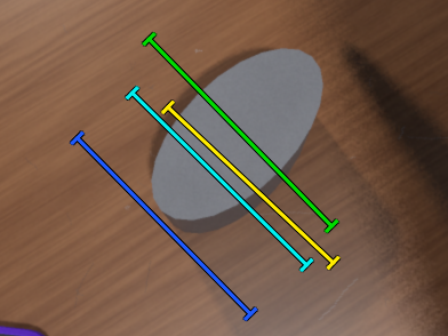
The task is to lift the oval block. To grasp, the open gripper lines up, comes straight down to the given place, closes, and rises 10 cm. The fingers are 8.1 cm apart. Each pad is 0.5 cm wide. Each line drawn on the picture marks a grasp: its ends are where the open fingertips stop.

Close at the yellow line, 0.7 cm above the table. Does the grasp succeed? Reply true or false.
true
